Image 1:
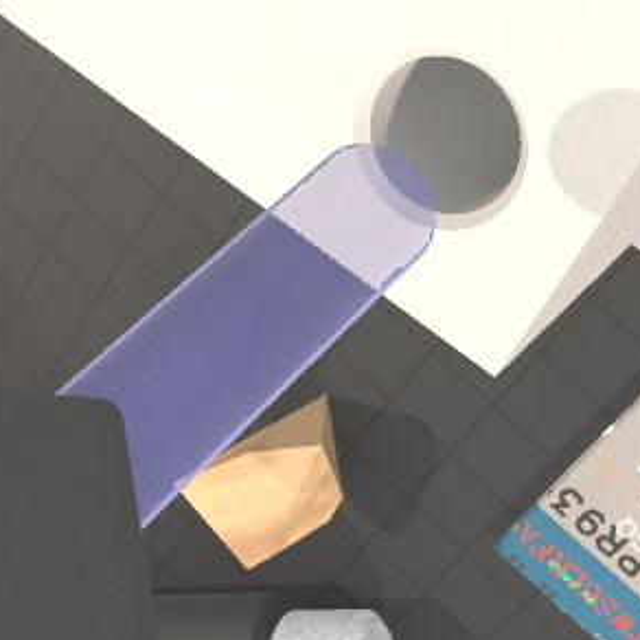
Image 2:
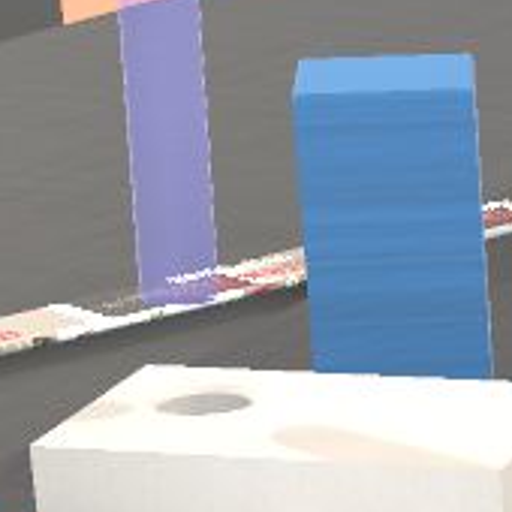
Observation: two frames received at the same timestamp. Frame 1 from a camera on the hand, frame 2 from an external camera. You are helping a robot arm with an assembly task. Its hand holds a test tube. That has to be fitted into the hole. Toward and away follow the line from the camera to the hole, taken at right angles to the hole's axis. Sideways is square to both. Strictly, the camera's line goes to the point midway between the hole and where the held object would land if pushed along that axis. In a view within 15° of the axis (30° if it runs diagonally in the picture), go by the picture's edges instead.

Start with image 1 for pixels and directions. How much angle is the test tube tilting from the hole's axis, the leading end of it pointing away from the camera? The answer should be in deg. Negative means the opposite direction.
-6

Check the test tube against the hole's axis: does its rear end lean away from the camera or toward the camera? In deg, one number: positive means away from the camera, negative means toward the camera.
6

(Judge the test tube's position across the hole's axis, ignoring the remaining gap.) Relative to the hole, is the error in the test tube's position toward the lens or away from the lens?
Toward the lens
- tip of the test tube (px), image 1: [379, 201]
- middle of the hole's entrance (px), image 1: [438, 140]
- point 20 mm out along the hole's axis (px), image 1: [320, 230]
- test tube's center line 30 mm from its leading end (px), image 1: [164, 399]
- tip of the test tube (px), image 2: [180, 300]
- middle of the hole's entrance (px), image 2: [204, 399]
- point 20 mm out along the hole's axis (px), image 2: [190, 256]
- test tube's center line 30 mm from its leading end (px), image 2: [163, 75]
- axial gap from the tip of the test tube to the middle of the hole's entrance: 14.1 mm
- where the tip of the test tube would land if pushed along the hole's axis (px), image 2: [190, 401]
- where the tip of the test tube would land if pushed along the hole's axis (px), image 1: [460, 138]
